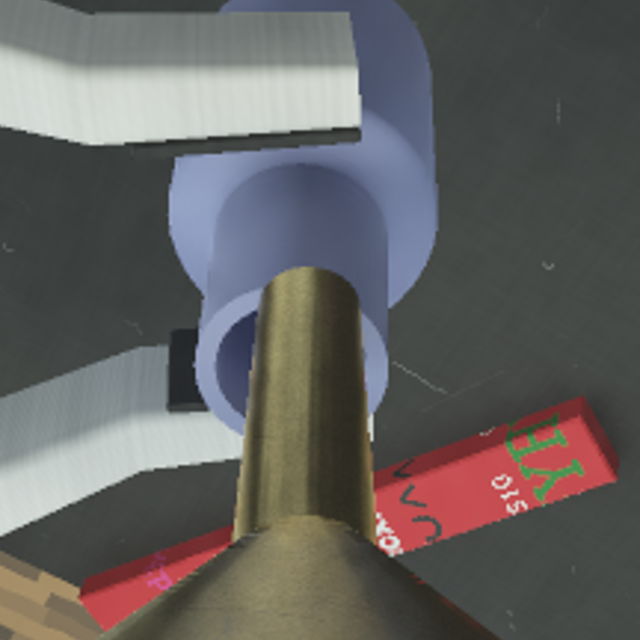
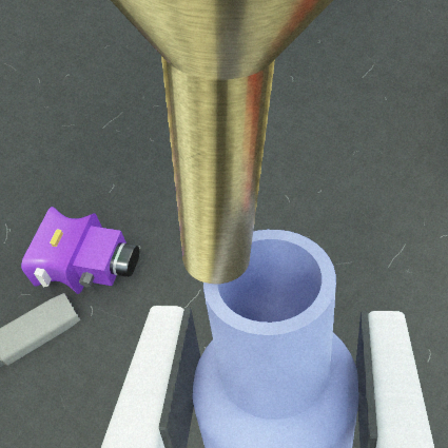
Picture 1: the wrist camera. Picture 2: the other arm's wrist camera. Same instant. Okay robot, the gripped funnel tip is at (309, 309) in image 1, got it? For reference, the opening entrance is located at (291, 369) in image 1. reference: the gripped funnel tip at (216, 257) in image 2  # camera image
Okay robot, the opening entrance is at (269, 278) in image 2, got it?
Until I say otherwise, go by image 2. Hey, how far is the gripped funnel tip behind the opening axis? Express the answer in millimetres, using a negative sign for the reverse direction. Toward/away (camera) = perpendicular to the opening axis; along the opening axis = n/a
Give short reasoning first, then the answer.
Image 2: leading end at (216, 257), opening at (269, 278)
Image 1: leading end at (309, 309), opening at (291, 369)
Let g be the gap along the axis, d the offset away from image 2's camera, and s the offset to the right in image 2
s ≈ -7.4 mm
In image 2 it looks 3.5 mm out along the axis: 0.62 g + 0.79 d + 0.05 s = 3.5
In image 1 it looks 1.3 mm across the axis (right is positive): 0.95 d + 0.3 s = 1.3
Solving: g = 1.5 mm, d = 3.7 mm
Answer: 3.7
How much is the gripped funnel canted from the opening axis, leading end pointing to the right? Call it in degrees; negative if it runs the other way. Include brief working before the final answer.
Leading end at (216, 257)
30 mm back along its center line: (218, 83)
If it were straight, that would be at (189, 84)
The difference has a component of 28.7 px to the right
At about 8.97 px/mm, that's 28.7 / 8.97 = 3.2 mm
Its rear end leans asin(3.2 / 30) = 6° that way, so its leading end points to the left
Answer: -6
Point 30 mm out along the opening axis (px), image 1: (277, 563)
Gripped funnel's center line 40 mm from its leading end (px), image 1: (303, 619)
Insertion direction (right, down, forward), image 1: [0.04, -0.66, 0.75]
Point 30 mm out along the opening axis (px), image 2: (259, 109)
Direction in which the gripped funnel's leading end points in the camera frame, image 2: [-0.07, 0.71, 0.70]
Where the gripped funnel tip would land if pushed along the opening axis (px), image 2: (217, 264)
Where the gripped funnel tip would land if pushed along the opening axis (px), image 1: (309, 300)
